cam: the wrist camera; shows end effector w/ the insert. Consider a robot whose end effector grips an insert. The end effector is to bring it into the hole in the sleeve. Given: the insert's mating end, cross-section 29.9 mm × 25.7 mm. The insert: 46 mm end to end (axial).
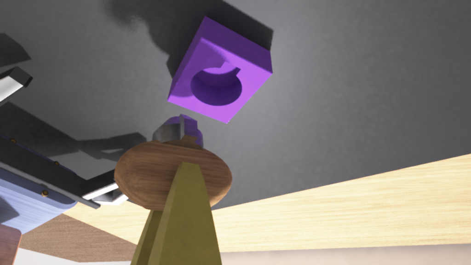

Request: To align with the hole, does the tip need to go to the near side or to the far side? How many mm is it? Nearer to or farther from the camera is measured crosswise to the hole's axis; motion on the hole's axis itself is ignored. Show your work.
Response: Tip at (177, 123), hole at (216, 88)
Gap along the axis ≈ 16.2 mm
Pushed straight in, it lands at (182, 101)
Its miss has a component of 18.8 px to the far side
Scale that way ≈ 1.25 px/mm
Offset = 18.8 / 1.25 = 15.0 mm
=> 15.0 mm to the near side

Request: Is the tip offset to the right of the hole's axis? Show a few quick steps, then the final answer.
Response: Tip at (177, 123), hole at (216, 88)
Gap along the axis ≈ 16.2 mm
Pushed straight in, it lands at (182, 101)
Its miss has a component of 31.7 px left
Scale that way ≈ 1.79 px/mm
Offset = 31.7 / 1.79 = 17.7 mm
=> no

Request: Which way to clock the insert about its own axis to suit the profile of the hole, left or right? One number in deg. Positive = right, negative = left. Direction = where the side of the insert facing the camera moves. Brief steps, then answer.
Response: Across its tip, its midline runs from (166, 121) to (188, 125)
Matched to the hole, that would run from (166, 121) to (188, 125)
So it's rolled about 0°
=> 0

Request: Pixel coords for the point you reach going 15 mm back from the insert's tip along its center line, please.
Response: (178, 147)

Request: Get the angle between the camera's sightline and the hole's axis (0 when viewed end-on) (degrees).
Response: 44

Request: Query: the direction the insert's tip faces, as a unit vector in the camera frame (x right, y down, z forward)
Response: [-0.13, -0.80, 0.58]
